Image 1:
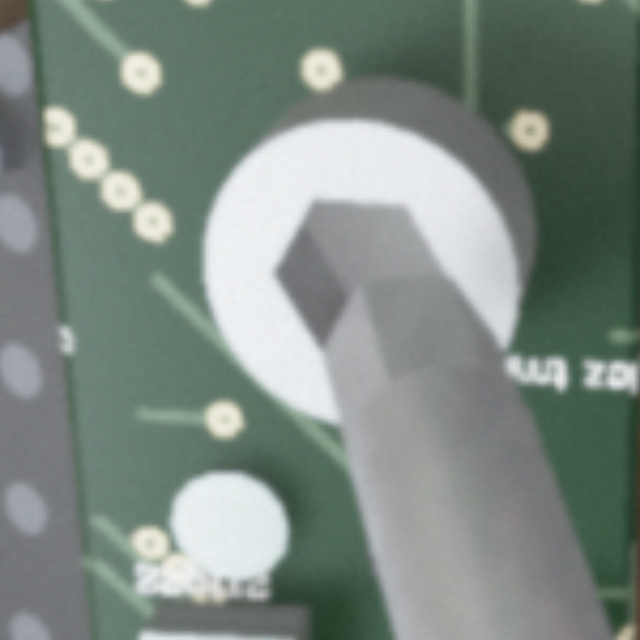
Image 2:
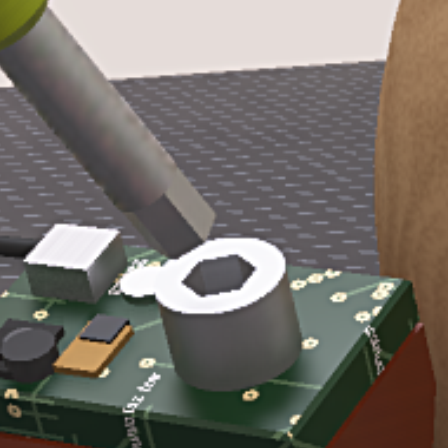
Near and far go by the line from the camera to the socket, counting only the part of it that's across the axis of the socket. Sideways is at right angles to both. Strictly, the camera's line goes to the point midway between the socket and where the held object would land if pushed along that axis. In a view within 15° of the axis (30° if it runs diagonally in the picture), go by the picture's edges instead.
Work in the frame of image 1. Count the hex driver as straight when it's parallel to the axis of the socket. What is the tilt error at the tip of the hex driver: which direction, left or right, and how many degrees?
Left, 21°
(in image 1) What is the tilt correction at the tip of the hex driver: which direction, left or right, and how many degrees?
Right, 21°
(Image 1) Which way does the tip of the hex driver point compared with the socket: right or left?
Left
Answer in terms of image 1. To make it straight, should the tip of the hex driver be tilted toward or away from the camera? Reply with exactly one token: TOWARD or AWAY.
AWAY
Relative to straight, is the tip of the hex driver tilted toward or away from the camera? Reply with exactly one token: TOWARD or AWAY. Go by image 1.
TOWARD
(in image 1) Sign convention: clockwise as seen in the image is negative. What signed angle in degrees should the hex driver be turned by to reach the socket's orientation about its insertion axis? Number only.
-3
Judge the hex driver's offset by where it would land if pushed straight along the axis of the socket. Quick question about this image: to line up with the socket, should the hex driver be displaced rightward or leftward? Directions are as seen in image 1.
It should be displaced leftward.
